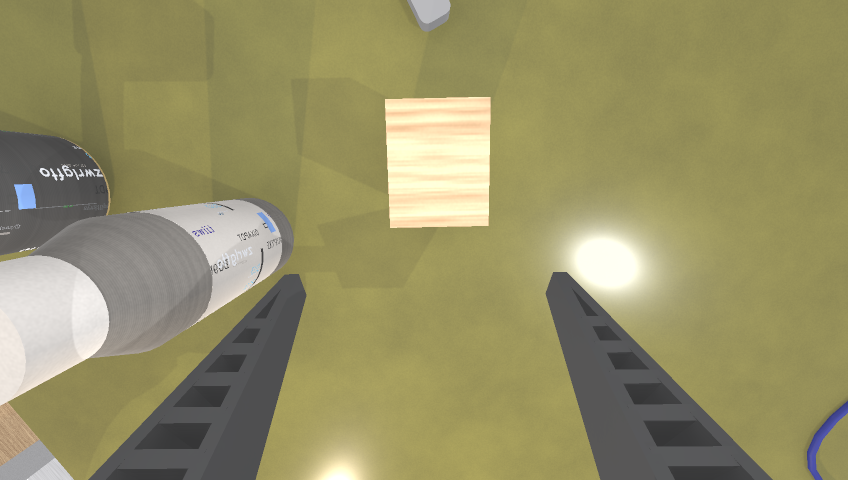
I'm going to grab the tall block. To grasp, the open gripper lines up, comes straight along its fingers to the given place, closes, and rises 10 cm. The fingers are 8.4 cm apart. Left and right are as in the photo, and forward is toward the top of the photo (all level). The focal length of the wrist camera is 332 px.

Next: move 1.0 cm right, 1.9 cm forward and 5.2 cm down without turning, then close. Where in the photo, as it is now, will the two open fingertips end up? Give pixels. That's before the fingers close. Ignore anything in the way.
[359, 211] and [532, 210]

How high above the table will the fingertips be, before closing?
1.2 cm

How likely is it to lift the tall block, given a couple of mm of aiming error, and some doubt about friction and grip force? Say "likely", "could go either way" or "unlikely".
could go either way
